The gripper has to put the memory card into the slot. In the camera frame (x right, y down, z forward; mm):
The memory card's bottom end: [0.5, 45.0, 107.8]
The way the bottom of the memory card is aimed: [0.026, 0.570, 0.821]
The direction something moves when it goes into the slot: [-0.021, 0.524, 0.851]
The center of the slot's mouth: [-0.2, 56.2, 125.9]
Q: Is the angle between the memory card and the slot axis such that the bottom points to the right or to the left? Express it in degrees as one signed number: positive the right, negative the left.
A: 3

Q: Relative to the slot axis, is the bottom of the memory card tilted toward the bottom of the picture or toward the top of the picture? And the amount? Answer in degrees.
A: Down, 3°

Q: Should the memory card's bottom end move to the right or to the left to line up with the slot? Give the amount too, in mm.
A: 0 mm

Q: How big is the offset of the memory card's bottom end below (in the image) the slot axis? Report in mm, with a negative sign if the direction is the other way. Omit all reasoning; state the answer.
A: 0
